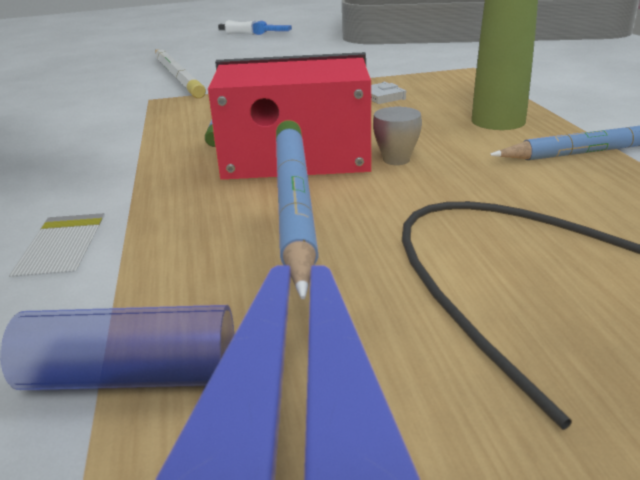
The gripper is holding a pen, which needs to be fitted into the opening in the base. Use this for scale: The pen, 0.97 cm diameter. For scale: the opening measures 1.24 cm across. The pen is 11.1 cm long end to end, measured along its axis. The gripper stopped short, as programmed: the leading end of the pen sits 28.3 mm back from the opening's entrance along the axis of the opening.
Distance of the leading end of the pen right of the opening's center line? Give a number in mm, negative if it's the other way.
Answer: 10.5
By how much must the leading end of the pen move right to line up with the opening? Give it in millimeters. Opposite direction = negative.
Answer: -10.5
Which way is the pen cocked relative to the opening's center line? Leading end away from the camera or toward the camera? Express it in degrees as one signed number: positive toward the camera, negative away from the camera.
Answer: -0.6
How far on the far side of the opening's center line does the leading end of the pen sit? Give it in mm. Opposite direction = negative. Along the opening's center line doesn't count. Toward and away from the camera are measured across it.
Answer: -3.1
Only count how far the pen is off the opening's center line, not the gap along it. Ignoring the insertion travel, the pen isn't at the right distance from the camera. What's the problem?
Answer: It's too close to the camera.
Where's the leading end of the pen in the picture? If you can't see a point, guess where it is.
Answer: [288, 131]
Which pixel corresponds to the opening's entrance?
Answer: [264, 112]
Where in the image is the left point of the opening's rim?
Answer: [250, 110]
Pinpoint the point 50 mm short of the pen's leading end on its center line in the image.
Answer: [293, 185]
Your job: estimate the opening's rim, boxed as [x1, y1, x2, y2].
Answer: [250, 98, 279, 126]
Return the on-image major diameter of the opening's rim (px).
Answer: 29 px
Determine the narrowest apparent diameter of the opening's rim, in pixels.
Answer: 28 px
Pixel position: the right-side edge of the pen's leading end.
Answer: [298, 132]
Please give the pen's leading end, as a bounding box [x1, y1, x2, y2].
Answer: [278, 122, 298, 141]
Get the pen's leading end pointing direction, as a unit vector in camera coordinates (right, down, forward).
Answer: [-0.08, -0.48, 0.87]
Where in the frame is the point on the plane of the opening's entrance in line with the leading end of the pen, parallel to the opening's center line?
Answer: [289, 108]
